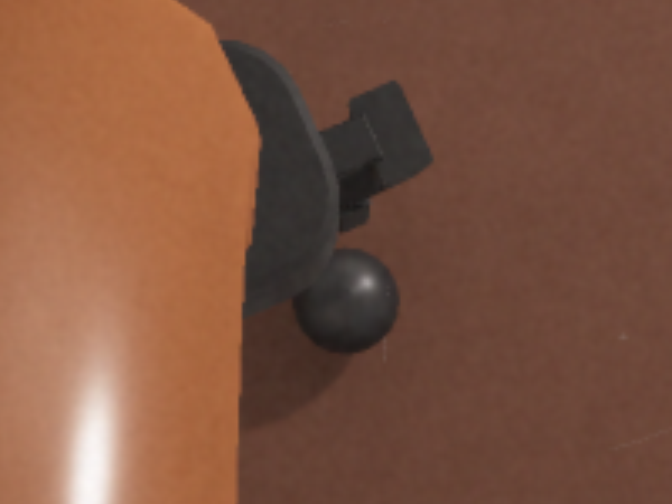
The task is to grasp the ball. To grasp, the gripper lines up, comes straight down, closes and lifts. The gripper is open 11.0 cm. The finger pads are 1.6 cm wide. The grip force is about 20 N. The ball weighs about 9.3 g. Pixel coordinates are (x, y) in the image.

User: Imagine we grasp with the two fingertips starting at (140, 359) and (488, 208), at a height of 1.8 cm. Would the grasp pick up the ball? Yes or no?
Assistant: Yes
